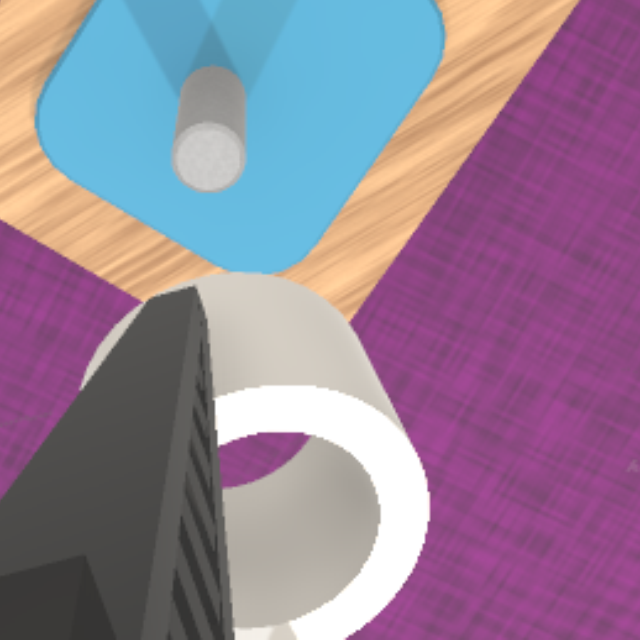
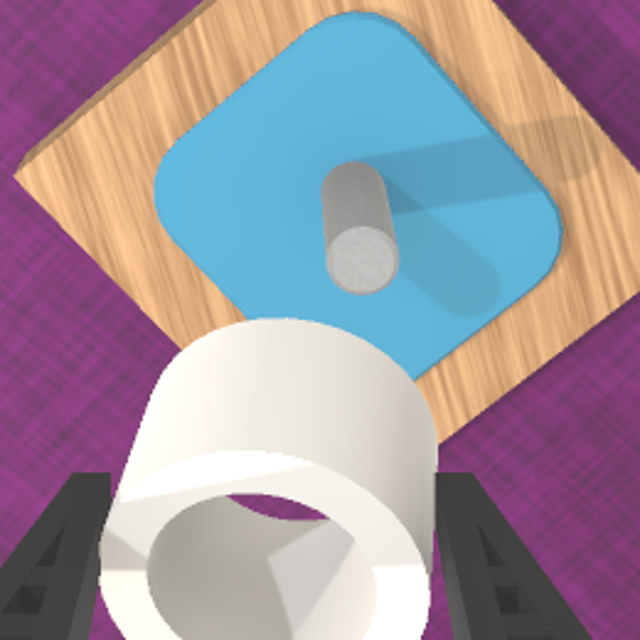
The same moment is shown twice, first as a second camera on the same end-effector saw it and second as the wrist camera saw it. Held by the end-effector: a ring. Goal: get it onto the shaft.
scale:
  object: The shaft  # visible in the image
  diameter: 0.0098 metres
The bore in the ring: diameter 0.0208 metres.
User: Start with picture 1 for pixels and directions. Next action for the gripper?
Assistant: Swing the ring's rear end 11 degrees to the left and 4 degrees toward the viewer, pivoting on its leading end. Shift the ring 9.3 mm toward the viewer. Then guide it straight on.
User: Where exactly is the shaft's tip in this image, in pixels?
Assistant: (208, 159)
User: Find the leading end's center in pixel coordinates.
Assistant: (225, 402)
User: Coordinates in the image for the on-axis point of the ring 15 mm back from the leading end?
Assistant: (254, 493)
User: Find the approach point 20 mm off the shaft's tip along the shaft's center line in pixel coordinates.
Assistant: (204, 215)
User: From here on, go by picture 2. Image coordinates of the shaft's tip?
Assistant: (363, 263)
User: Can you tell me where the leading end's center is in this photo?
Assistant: (291, 440)
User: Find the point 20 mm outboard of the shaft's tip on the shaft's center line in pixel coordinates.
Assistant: (371, 326)
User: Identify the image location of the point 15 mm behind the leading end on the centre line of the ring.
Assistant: (270, 543)
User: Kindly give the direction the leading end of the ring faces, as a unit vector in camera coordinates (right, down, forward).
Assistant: [0.13, -0.41, 0.90]
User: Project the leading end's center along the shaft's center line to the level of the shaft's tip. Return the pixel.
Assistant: (289, 263)
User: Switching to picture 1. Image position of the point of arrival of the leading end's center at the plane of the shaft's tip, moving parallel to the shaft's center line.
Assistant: (229, 227)
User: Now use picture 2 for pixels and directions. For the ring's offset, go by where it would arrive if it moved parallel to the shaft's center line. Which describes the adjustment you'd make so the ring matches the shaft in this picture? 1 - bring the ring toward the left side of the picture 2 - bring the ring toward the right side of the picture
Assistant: 2
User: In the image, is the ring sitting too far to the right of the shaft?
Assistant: No
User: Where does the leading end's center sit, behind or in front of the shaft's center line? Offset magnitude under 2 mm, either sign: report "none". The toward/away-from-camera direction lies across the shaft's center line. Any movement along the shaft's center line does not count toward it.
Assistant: none
